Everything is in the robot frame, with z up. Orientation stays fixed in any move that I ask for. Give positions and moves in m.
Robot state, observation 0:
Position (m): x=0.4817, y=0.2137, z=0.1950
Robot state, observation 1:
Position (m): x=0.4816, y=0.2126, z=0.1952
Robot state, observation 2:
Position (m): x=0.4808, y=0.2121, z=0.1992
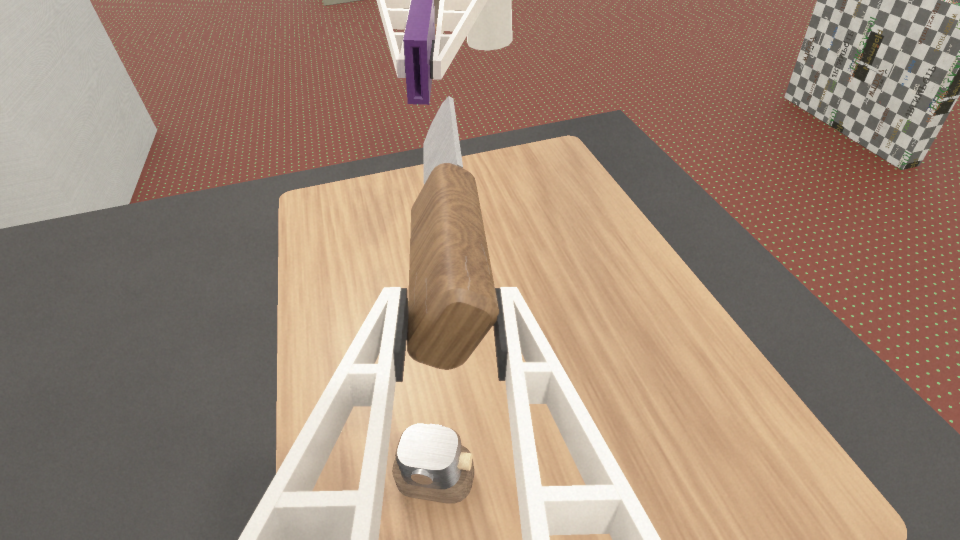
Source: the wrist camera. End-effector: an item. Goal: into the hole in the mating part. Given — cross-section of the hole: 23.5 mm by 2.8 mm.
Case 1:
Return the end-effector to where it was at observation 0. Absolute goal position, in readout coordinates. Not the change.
x=0.4817, y=0.2137, z=0.1950
